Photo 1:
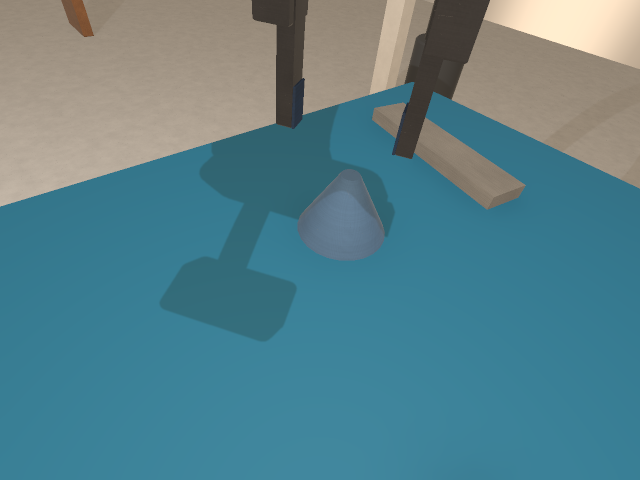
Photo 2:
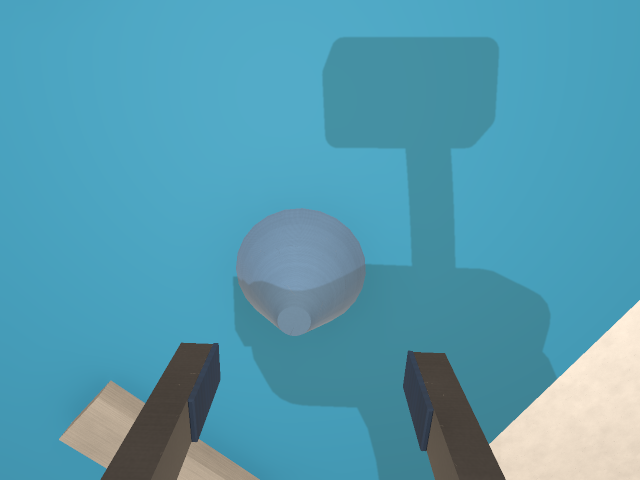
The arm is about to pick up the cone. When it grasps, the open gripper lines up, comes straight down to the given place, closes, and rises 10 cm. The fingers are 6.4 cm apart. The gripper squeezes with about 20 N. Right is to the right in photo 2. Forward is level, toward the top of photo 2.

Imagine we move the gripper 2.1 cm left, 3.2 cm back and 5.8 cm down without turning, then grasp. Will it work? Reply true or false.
false

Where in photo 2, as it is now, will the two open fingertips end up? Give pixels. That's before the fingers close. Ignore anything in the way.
(212, 341) and (336, 346)

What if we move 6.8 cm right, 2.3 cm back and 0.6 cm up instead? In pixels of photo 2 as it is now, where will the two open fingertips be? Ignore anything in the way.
(415, 426) and (598, 434)

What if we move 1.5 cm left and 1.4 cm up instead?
(160, 390) and (366, 398)

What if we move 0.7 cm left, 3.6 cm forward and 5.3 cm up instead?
(95, 378) and (439, 392)

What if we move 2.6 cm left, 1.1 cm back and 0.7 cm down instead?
(156, 374) and (328, 381)

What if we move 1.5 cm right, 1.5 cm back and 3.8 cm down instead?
(278, 336) and (420, 342)
